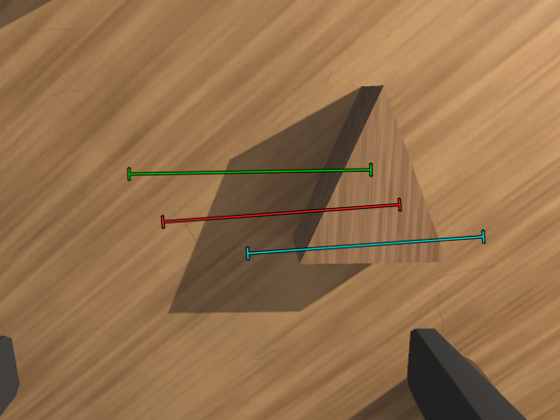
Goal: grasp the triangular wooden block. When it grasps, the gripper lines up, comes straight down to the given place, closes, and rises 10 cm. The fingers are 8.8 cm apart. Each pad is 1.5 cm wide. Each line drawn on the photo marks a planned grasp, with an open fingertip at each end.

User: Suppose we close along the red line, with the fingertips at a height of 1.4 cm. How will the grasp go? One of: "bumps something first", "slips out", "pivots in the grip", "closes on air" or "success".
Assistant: bumps something first
